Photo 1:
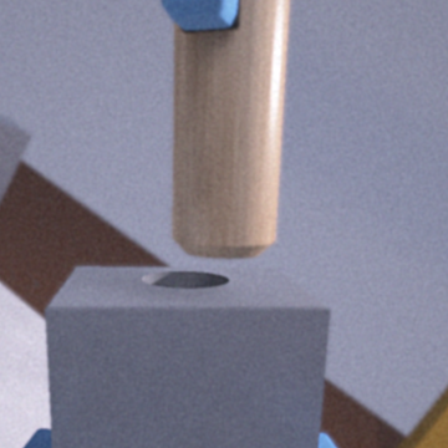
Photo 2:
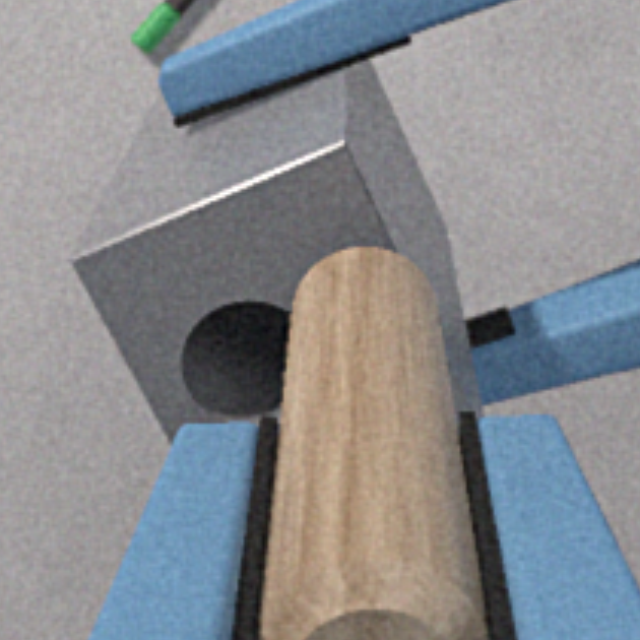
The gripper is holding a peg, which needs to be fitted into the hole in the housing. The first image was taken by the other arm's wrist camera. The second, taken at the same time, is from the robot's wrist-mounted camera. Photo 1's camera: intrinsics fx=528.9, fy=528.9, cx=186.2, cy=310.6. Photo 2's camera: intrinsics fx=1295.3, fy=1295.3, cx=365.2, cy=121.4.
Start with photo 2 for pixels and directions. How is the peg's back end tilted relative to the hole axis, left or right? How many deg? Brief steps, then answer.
Leading end at (365, 306)
30 mm back along its center line: (369, 466)
If it were straight, that would be at (369, 466)
The difference has a component of 0.0 px left
At about 12.75 px/mm, that's 0.0 / 12.75 = 0.0 mm
Its back end leans asin(0.0 / 30) = 0° that way
So: 0 degrees
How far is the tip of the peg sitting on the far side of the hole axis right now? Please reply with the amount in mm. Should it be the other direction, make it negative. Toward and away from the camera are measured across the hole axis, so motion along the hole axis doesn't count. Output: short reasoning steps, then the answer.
Photo 2: leading end at (365, 306), hole at (251, 365)
Photo 1: leading end at (222, 253), hole at (185, 279)
Let g be the gap along the axis, d the offset away from photo 2's camera, and s the offset to the right in photo 2
s ≈ 11.3 mm
In photo 2 it looks -7.4 mm out along the axis: 0.46 g + 0.89 d - 0.08 s = -7.4
In photo 1 it looks 3.8 mm out along the axis: 0.98 g + 0.08 d - 0.18 s = 3.8
Solving: g = 6.8 mm, d = -10.8 mm
So: -10.8
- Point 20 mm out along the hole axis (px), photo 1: (187, 158)
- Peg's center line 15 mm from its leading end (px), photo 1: (226, 142)
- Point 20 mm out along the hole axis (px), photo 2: (235, 464)
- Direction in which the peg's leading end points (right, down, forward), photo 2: [-0.01, -0.28, 0.96]
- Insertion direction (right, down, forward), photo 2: [-0.01, -0.28, 0.96]
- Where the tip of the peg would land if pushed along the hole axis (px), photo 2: (364, 279)
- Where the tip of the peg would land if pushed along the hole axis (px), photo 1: (221, 299)
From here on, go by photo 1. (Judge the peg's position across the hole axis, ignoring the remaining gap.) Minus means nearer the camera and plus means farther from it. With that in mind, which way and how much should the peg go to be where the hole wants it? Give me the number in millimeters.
+14.6 mm
